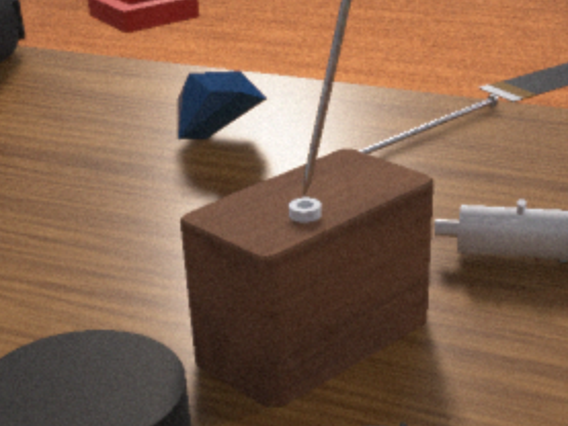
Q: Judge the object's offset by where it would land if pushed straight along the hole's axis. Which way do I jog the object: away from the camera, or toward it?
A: away

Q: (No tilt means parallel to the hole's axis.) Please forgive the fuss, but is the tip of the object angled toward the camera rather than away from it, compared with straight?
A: Yes

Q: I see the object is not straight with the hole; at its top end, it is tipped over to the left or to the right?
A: It is tipped to the right.

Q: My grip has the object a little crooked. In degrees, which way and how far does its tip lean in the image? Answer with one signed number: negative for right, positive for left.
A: 14°
